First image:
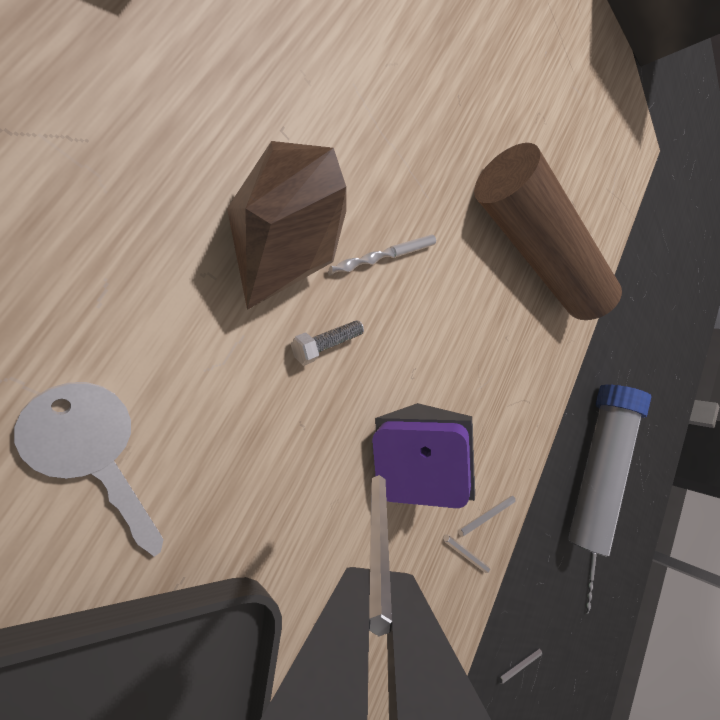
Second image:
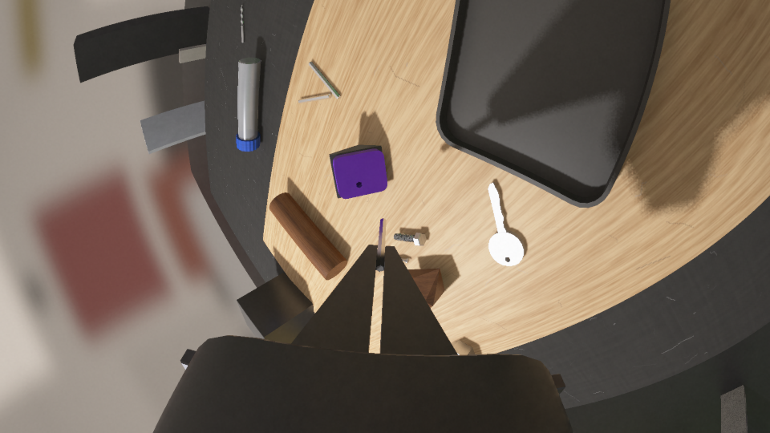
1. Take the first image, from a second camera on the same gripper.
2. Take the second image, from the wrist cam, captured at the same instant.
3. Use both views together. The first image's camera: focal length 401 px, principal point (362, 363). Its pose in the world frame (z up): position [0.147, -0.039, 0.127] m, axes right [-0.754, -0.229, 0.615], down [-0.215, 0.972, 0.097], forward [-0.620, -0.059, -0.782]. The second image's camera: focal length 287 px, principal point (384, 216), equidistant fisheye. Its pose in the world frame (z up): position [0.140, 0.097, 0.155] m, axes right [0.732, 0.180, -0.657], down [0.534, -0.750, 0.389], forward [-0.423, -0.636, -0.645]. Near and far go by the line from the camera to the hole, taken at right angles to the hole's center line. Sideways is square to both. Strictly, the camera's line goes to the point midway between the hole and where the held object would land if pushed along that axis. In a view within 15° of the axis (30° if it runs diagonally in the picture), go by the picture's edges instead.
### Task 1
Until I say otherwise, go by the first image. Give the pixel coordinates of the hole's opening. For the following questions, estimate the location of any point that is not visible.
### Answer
(425, 452)

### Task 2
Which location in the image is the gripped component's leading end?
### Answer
(378, 481)

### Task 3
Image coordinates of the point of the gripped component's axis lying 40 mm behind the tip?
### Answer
(379, 588)

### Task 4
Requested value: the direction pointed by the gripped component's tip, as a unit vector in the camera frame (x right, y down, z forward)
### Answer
[0.03, -0.18, 0.98]

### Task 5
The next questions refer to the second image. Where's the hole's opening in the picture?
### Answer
(359, 184)

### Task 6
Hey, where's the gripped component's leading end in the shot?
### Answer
(383, 220)

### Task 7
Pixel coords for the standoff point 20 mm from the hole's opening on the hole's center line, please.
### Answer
(364, 193)

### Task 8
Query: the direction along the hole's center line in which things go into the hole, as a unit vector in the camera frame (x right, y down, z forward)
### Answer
[-0.27, -0.37, 0.89]

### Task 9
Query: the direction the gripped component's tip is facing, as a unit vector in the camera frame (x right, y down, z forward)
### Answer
[0.02, -0.43, 0.90]

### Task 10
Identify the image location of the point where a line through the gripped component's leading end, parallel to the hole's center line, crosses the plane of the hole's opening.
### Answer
(367, 197)

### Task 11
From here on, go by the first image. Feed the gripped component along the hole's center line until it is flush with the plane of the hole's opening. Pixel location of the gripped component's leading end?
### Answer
(412, 424)

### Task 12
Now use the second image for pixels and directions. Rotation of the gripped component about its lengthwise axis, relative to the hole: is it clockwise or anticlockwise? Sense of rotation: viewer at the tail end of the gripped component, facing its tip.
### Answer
clockwise

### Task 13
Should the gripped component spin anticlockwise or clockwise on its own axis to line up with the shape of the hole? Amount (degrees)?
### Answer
anticlockwise, 11 degrees

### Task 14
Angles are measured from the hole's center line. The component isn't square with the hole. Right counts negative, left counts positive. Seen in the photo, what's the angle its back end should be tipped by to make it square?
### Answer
-17°

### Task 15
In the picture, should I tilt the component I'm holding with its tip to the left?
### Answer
Yes

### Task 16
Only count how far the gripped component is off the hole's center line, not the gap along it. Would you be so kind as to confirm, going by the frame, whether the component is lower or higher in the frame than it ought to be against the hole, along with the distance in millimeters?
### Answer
Lower, 10 mm

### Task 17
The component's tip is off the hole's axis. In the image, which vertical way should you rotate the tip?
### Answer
Down

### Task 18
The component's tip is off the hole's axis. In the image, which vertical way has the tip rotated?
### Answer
Up

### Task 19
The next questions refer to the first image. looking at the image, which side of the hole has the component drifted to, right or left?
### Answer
left

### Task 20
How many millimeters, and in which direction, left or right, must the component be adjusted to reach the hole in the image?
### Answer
9 mm, right

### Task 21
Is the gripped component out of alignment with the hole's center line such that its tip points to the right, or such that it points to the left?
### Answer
left

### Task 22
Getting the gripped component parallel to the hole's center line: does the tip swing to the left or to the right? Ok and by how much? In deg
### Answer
right, 15 degrees
